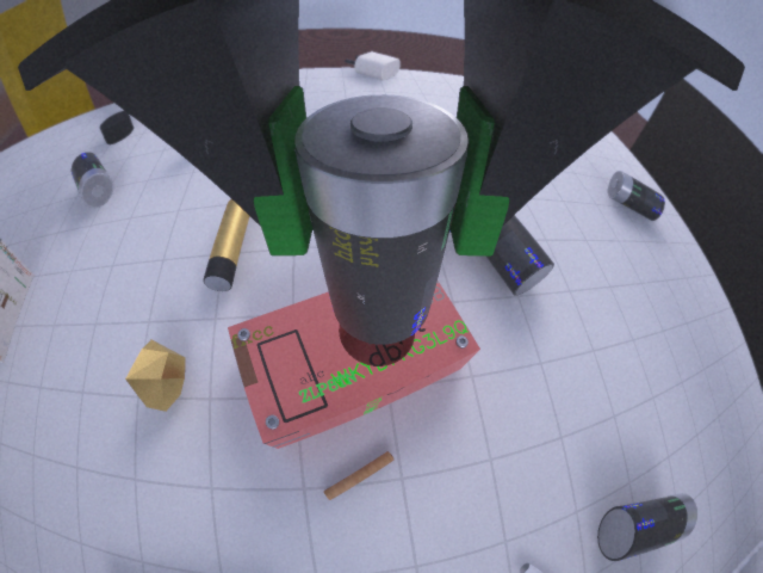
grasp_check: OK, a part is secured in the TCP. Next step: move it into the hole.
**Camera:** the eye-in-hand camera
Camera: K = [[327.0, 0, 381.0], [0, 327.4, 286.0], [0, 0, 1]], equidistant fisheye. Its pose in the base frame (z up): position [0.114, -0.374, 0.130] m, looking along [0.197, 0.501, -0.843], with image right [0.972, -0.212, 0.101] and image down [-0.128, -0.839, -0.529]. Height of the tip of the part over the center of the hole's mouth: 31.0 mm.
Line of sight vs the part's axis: 30°
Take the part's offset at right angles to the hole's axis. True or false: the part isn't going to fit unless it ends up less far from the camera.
False
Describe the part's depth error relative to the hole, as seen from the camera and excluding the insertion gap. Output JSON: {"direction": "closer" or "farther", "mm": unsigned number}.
{"direction": "closer", "mm": 6}
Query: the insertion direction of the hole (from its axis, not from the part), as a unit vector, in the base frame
[0.00, 0.00, -1.00]
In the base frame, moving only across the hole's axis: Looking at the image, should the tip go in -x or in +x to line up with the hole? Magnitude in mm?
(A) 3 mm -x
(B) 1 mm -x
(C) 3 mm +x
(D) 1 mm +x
C
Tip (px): [381, 299]
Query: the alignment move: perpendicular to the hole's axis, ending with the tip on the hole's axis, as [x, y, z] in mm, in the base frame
[2.7, 4.8, 0.0]
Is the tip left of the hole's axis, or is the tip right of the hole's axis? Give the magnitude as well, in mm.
Left, 1 mm
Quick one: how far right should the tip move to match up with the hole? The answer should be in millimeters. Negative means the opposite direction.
+1
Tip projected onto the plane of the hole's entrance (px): [372, 343]
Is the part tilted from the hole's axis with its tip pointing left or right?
Right
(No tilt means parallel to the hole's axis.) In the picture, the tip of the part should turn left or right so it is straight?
left
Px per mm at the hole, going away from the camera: 2.5
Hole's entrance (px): [377, 329]
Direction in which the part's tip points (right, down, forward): [0.00, 0.54, 0.84]
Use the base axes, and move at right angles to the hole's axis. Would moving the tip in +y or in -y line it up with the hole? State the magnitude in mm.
+y, 5 mm
